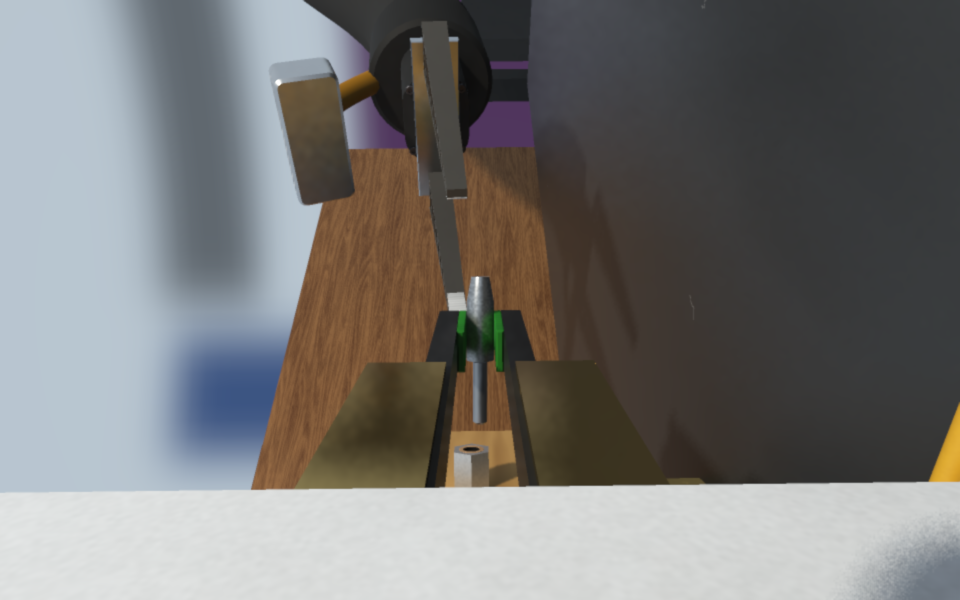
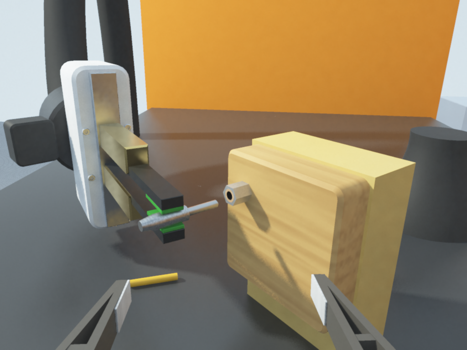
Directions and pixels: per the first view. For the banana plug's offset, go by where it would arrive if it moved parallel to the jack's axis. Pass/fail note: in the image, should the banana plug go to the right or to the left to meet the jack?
To the left
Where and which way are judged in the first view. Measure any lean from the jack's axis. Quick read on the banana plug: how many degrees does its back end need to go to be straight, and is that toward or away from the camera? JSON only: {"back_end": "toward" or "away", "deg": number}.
{"back_end": "away", "deg": 2}
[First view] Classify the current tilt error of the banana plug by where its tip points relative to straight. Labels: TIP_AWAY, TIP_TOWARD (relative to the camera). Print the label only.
TIP_AWAY
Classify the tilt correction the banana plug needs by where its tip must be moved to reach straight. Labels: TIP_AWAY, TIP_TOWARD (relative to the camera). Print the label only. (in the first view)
TIP_TOWARD
